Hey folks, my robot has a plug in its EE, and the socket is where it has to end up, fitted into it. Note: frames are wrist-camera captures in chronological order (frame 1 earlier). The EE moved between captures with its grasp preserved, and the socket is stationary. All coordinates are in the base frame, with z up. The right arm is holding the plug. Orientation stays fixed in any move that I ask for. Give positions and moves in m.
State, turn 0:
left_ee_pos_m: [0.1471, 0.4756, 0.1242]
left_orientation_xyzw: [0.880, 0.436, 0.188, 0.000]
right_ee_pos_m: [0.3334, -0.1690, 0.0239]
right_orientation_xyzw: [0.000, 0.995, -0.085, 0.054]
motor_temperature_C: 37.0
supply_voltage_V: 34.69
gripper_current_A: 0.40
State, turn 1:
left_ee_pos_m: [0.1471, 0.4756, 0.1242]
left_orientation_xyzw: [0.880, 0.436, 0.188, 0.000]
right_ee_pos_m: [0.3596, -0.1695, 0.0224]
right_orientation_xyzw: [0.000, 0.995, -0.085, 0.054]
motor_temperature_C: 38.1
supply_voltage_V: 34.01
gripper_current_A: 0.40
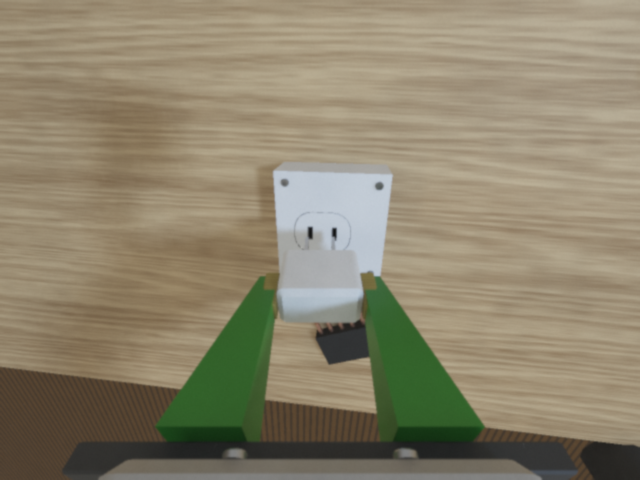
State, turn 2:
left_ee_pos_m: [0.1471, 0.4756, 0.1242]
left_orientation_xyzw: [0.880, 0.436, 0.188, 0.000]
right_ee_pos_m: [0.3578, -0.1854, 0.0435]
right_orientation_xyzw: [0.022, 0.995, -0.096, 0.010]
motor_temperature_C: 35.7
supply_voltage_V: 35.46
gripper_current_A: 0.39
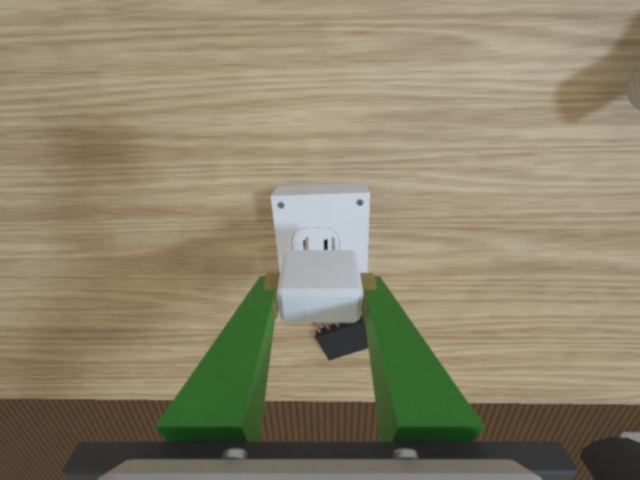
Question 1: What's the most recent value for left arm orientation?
[0.880, 0.436, 0.188, 0.000]
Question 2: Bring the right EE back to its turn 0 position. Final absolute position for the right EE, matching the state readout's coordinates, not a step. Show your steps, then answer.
Now at [0.3578, -0.1854, 0.0435]
Move by [-0.0244, 0.0164, -0.0196]
x: 0.3578 - 0.0244 = 0.3334
y: -0.1854 + 0.0164 = -0.1690
z: 0.0435 - 0.0196 = 0.0239
Answer: [0.3334, -0.1690, 0.0239]
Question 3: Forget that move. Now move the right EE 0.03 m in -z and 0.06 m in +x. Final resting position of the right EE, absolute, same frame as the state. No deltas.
[0.4178, -0.1854, 0.0135]
